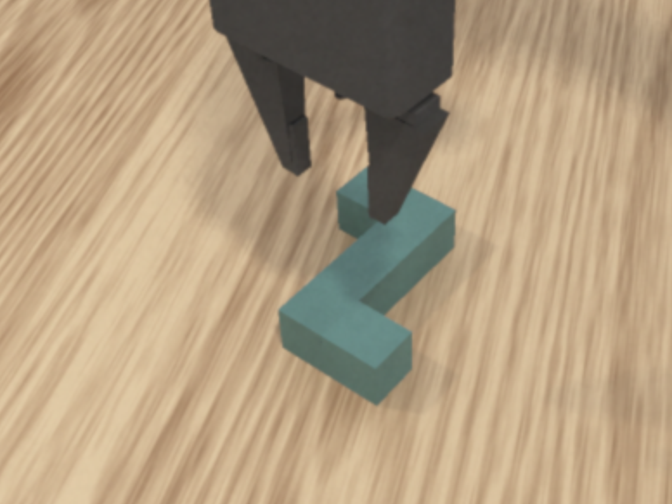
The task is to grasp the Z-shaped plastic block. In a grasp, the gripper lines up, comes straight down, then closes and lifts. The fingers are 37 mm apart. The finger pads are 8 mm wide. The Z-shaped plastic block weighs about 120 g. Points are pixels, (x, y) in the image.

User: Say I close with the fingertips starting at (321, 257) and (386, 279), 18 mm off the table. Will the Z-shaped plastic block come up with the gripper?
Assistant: No
